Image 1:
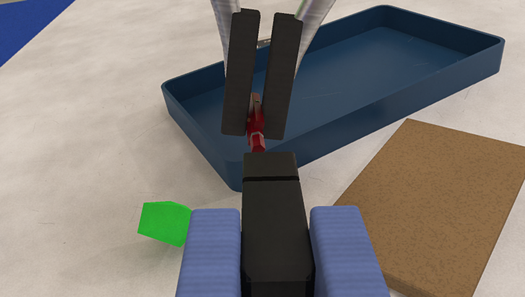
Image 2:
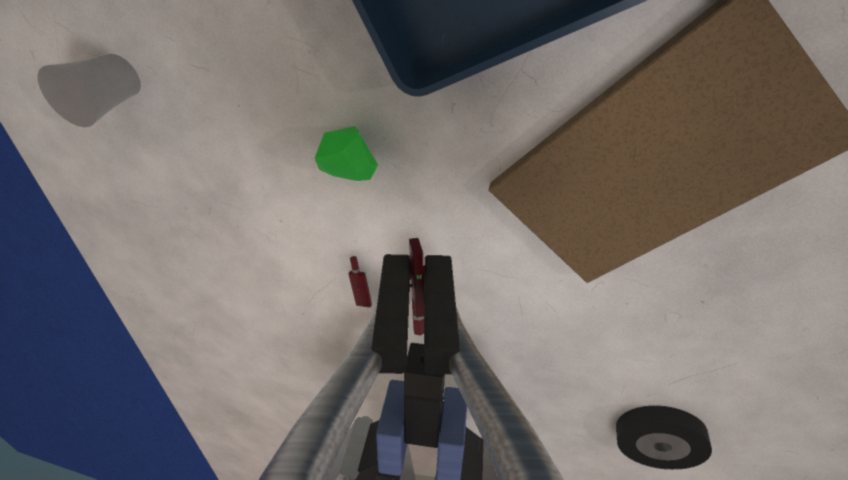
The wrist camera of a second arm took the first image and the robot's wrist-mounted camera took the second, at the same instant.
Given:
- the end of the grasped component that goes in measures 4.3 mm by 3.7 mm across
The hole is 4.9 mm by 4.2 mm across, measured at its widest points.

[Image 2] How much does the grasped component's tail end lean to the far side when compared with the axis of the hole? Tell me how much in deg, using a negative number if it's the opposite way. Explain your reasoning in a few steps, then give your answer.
Tip at (419, 331)
30 mm back along its center line: (416, 256)
If it were straight, that would be at (421, 257)
The difference has a component of 0.4 px to the far side
At about 1.92 px/mm, that's 0.4 / 1.92 = 0.2 mm
Its tail end leans asin(0.2 / 30) = 0° that way
Final answer: 0
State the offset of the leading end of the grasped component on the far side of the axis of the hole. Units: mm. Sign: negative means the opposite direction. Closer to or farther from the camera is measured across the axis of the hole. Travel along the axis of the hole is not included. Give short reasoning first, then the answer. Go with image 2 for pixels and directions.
Image 2: tip at (419, 331), hole at (426, 359)
Image 1: tip at (258, 150), hole at (269, 175)
Let g be the gap along the axis, d the offset away from image 2's camera, and s the offset to the right in image 2
s ≈ -2.6 mm
In image 2 it looks 8.8 mm out along the axis: 0.68 g + 0.74 d + 0.01 s = 8.8
In image 1 it looks 7.3 mm out along the axis: 0.55 g - 0.82 d - 0.15 s = 7.3
Solving: g = 12.8 mm, d = 0.2 mm
Final answer: 0.2
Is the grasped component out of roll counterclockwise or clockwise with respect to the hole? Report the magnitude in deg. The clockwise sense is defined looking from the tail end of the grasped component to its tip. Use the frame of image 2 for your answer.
counterclockwise, 18 degrees
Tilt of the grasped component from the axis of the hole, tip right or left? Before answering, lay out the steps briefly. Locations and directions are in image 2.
Tip at (419, 331)
30 mm back along its center line: (416, 256)
If it were straight, that would be at (421, 257)
The difference has a component of 4.9 px left
At about 3.37 px/mm, that's 4.9 / 3.37 = 1.5 mm
Its tail end leans asin(1.5 / 30) = 3° that way, so its tip points right
Final answer: right
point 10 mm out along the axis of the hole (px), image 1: (267, 155)
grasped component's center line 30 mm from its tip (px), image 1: (252, 108)
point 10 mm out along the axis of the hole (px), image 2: (426, 338)
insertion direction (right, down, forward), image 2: [-0.02, 0.84, 0.54]
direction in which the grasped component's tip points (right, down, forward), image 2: [0.02, 0.85, 0.53]
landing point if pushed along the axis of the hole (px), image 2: (418, 358)
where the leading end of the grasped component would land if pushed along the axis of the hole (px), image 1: (259, 174)
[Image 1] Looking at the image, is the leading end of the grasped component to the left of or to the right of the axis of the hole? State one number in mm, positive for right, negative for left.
-2.6
